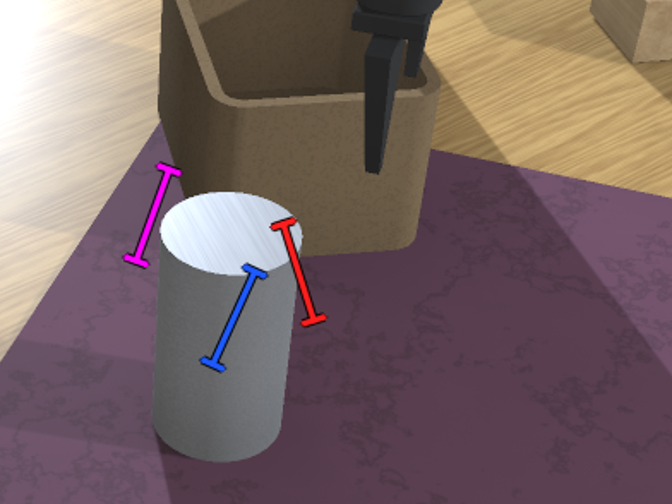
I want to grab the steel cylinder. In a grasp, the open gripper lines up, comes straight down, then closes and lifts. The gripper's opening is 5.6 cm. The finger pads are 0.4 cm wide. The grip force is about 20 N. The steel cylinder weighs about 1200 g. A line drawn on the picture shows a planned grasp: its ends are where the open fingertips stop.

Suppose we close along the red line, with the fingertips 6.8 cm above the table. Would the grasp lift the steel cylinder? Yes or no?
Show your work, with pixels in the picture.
Open fingertips: [283, 224] and [313, 320]
Way in: clear.
The fingers overlap it by 1.8 cm from their tips.
They meet a corner or a slope.
That's too steep for friction to hold.
Answer: No
